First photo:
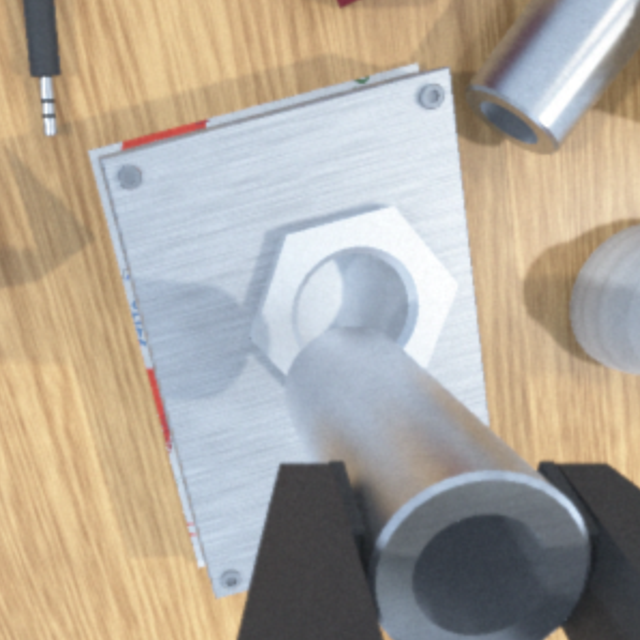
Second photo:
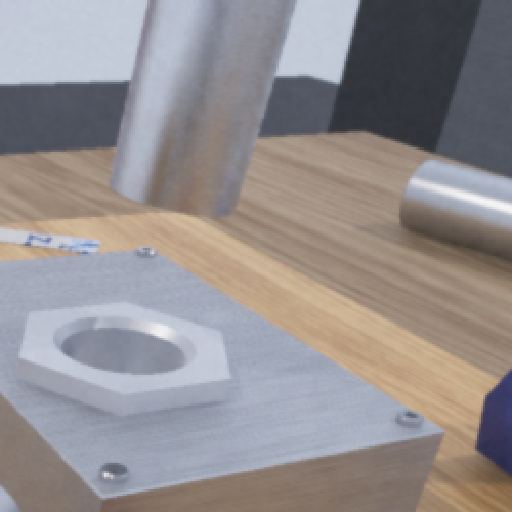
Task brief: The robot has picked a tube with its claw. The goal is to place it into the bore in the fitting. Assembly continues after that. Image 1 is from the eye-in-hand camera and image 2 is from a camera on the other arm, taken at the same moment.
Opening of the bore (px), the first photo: [355, 313]
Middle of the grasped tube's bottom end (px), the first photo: [348, 389]
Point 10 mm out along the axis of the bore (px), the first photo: [368, 321]
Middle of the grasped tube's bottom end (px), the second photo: [172, 195]
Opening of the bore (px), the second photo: [124, 343]
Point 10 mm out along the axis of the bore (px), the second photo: [130, 300]
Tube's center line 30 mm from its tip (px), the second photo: [211, 39]
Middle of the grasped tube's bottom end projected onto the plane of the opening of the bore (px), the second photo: [152, 324]
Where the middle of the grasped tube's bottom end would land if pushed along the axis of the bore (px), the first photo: [313, 357]
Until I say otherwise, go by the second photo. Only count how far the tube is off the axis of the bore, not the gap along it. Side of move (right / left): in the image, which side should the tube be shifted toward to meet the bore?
Left
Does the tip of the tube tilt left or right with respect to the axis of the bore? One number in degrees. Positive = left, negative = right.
6
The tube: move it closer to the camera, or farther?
Closer
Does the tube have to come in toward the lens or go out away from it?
in
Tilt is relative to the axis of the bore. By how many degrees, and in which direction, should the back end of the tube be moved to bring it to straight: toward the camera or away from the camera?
2°, toward the camera
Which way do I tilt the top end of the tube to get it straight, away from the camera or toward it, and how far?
Toward the camera, 2 degrees
